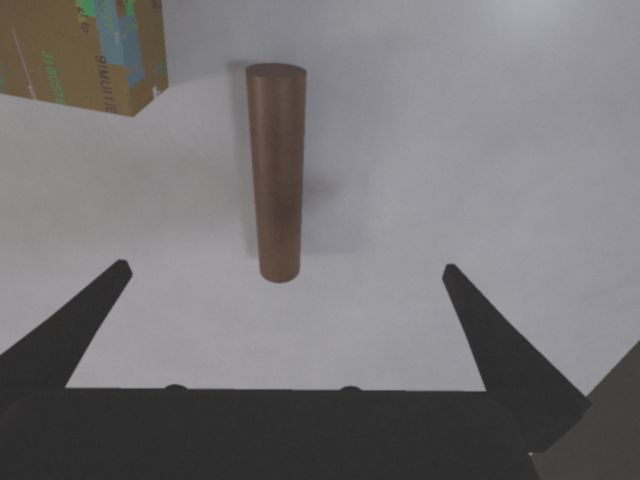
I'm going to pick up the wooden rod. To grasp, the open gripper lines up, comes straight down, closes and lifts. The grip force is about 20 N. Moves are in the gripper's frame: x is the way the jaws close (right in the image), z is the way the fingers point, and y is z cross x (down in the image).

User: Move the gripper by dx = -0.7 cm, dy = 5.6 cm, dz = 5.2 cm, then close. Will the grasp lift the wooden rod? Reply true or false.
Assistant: false

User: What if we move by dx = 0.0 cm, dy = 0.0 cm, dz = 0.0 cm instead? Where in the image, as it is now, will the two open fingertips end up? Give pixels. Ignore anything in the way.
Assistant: (129, 267) and (444, 271)

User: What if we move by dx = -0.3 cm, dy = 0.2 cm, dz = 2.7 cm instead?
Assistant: (152, 223) and (416, 227)

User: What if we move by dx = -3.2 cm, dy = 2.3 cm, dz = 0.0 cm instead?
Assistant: (67, 308) and (348, 311)

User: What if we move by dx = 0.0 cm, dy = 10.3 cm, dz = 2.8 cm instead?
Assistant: (207, 358) and (388, 360)
